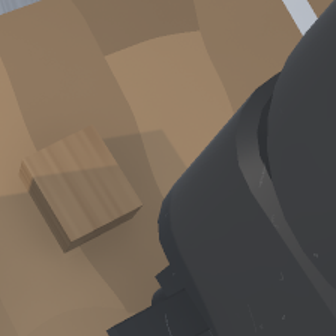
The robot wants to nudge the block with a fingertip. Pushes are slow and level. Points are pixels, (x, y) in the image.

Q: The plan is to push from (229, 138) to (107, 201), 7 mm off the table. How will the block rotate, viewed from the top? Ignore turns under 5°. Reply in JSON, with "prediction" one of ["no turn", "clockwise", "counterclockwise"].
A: {"prediction": "clockwise"}
